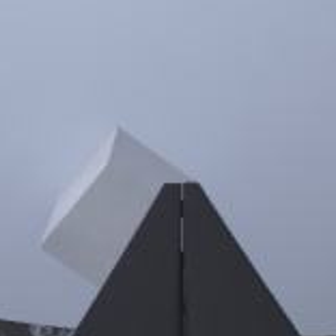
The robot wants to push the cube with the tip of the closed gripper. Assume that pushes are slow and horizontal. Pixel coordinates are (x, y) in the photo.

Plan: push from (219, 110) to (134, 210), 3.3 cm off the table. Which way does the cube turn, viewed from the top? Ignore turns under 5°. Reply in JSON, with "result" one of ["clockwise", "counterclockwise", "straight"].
{"result": "straight"}
